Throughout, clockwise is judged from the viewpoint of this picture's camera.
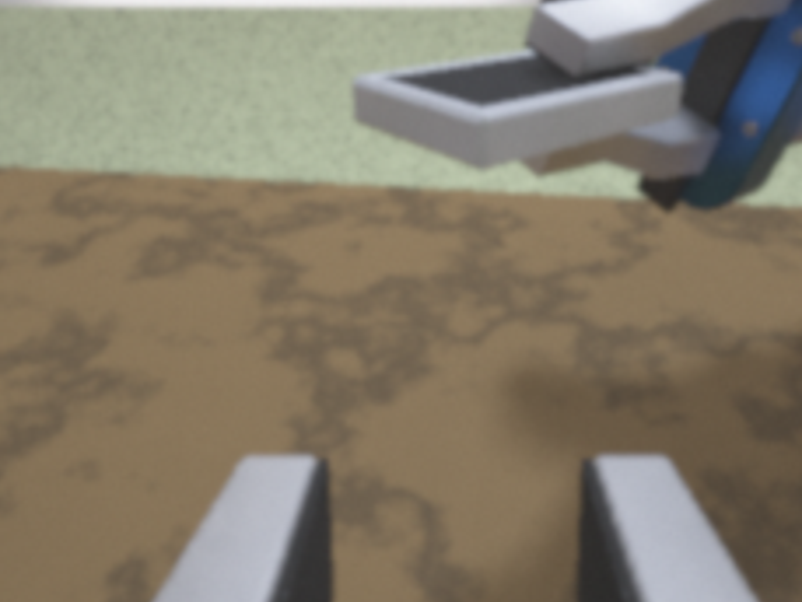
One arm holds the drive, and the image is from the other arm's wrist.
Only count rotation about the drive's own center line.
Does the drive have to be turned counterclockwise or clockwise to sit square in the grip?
Clockwise

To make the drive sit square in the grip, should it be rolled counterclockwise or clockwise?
Clockwise
